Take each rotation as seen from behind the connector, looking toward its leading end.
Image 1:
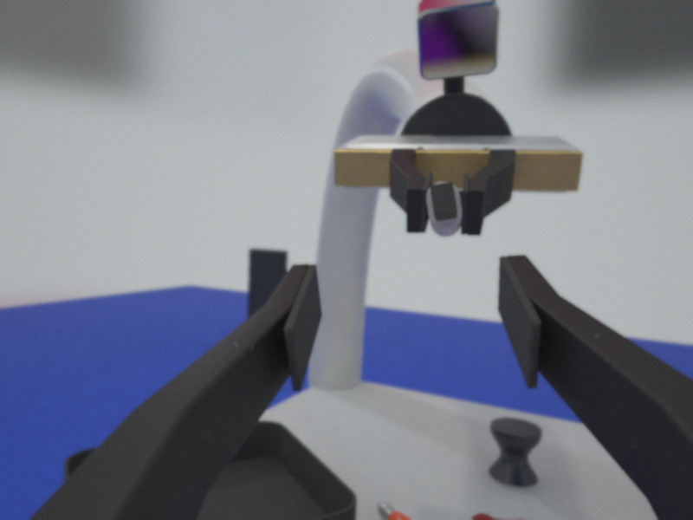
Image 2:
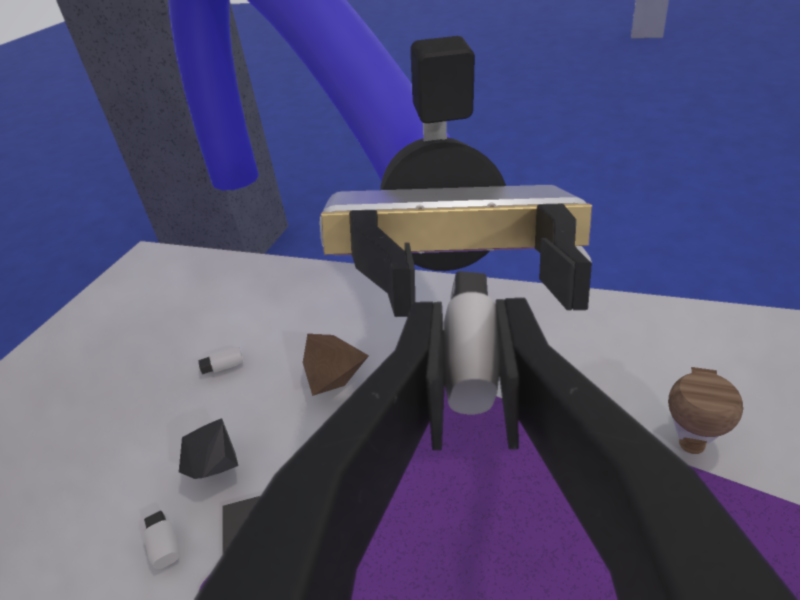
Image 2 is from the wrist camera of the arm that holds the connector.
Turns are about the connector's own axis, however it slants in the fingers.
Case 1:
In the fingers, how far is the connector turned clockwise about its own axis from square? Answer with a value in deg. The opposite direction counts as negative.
11.6
